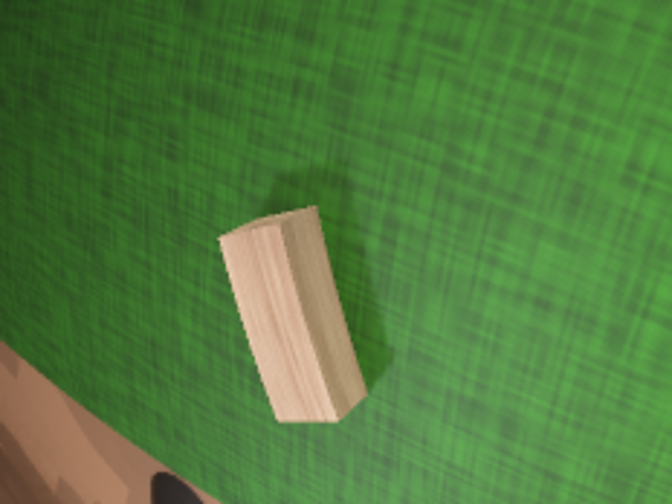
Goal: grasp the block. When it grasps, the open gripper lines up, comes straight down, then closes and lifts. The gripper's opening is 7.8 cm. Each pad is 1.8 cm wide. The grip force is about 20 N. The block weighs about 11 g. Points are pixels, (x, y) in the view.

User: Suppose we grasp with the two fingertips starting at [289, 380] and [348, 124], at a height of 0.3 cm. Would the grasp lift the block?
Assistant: No
